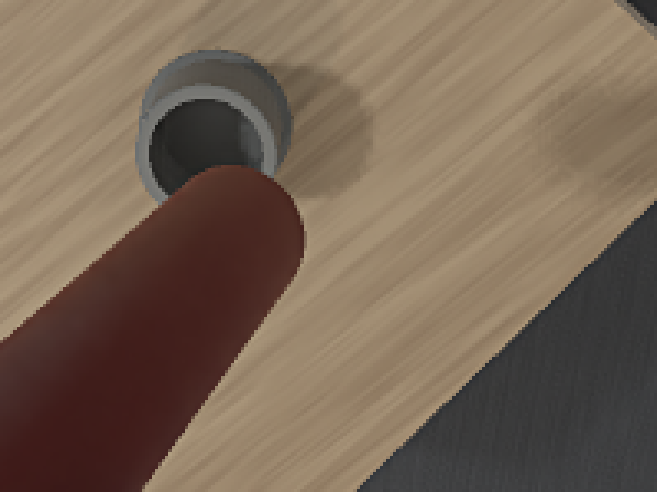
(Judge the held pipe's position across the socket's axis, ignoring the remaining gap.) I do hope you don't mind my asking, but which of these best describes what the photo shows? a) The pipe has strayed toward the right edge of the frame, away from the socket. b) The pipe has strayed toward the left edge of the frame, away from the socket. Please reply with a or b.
a

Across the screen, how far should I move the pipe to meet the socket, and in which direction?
8.1 mm to the left

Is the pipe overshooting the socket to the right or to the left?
right

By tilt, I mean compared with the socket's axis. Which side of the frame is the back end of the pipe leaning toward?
Left

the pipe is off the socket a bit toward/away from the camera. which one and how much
toward, 6.5 mm

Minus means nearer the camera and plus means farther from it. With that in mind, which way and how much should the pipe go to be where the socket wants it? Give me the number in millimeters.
+6.5 mm
